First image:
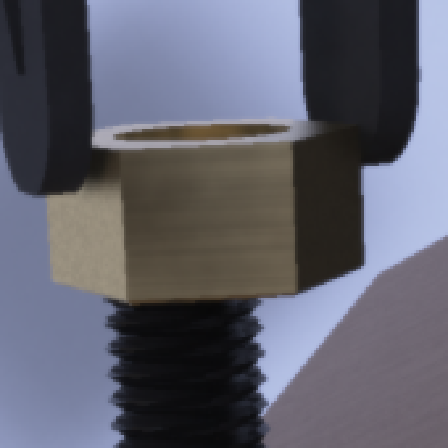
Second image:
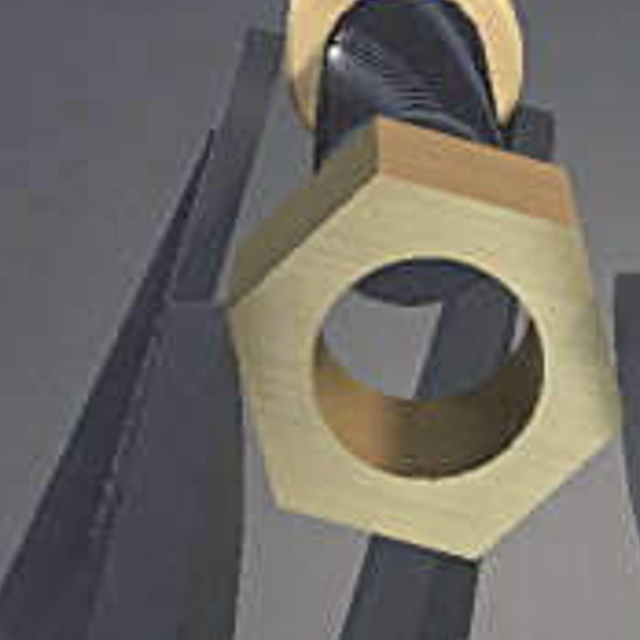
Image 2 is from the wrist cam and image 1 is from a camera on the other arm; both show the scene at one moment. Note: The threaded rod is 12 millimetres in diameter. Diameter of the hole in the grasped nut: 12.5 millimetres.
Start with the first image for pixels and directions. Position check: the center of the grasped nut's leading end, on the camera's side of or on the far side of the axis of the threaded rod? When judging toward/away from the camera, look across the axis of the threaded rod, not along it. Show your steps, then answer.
The first image: leading end at [208, 276], threaded rod at [180, 278]
The second image: leading end at [422, 296], threaded rod at [412, 210]
Let g be the gap along the axis, d the offset away from the first image's camera, and s the offset to the right in the first image
s ≈ 2.0 mm
In the first image it looks 0.0 mm out along the axis: 0.99 g + 0.13 d = 0.0
In the second image it looks 4.8 mm out along the axis: 0.29 g - 0.9 d + 0.33 s = 4.8
Solving: g = 0.6 mm, d = -4.4 mm
So: camera's side

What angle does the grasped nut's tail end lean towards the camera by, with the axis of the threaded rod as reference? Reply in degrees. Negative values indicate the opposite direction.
2
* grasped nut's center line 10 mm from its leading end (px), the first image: [202, 135]
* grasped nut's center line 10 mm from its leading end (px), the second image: [427, 367]
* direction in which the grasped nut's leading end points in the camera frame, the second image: [-0.02, -0.16, 0.99]
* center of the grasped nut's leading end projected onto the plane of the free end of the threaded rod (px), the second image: [422, 293]
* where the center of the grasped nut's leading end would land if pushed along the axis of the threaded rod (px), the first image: [208, 285]

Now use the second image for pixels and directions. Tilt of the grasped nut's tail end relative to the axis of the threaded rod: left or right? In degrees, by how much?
0°
